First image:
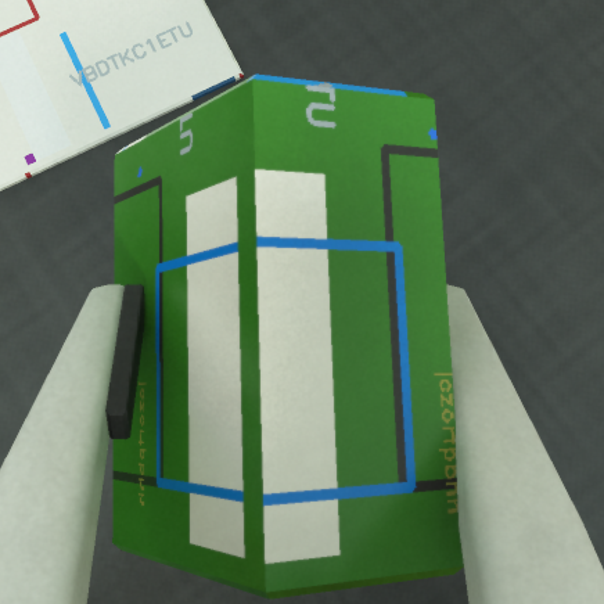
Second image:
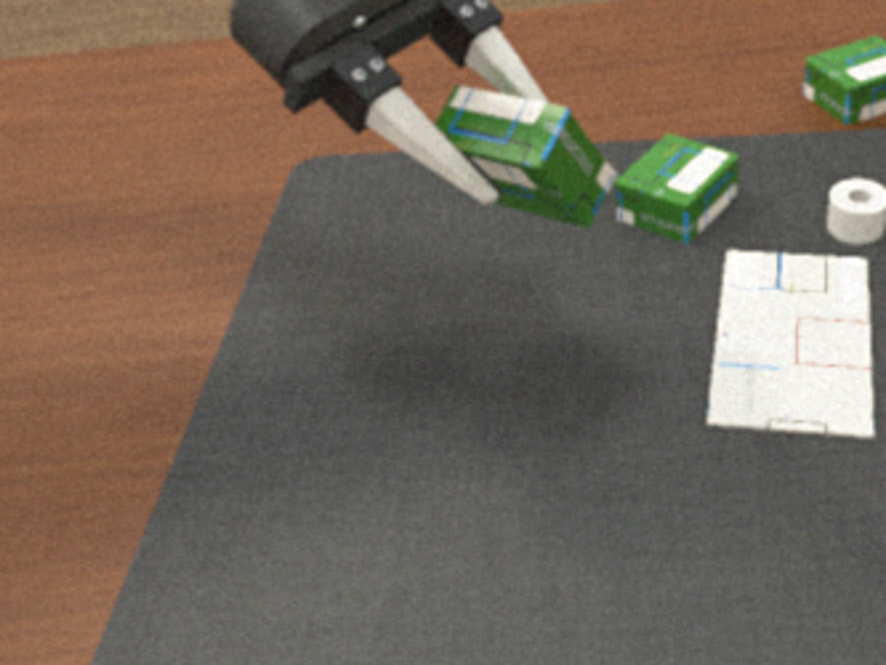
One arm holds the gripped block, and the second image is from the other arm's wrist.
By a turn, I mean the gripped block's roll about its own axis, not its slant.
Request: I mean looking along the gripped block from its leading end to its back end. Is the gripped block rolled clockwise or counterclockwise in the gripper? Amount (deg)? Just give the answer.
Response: 28 degrees counterclockwise
